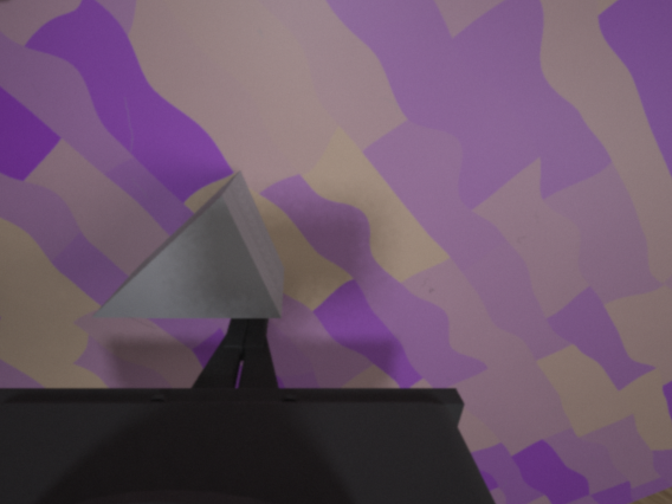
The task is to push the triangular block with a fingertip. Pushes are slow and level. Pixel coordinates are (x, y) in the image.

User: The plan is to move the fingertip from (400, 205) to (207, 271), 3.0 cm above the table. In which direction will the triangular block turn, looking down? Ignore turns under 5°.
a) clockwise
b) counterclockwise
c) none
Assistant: c
